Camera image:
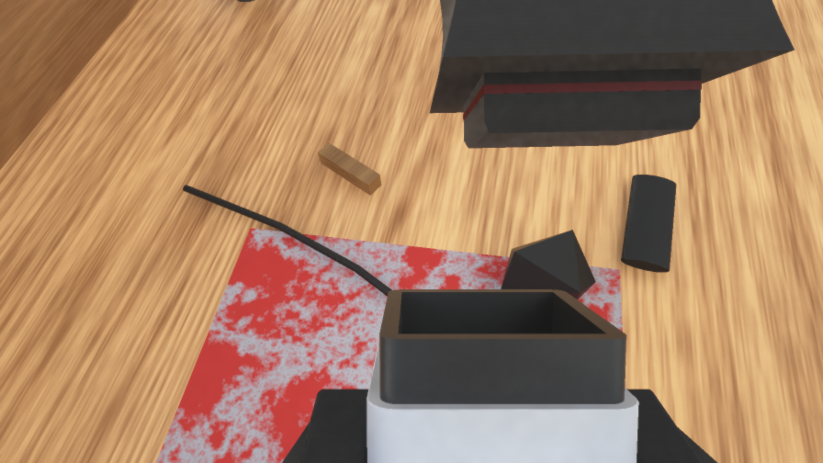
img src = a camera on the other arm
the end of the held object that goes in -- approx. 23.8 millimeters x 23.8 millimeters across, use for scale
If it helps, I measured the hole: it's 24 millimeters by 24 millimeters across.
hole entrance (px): (487, 309)
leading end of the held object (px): (562, 140)
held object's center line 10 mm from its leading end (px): (562, 62)
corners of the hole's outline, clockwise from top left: (401, 292), (553, 292), (606, 333), (398, 333)
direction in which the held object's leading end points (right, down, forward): [0.02, 1.00, 0.08]
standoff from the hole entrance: 22.9 mm
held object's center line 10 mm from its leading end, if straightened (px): (564, 62)

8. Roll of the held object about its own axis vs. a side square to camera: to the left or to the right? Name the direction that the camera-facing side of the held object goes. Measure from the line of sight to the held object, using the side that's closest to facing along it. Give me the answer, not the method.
right

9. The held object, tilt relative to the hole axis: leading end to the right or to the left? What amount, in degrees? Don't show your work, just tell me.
1 degree right
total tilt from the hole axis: 1 degree
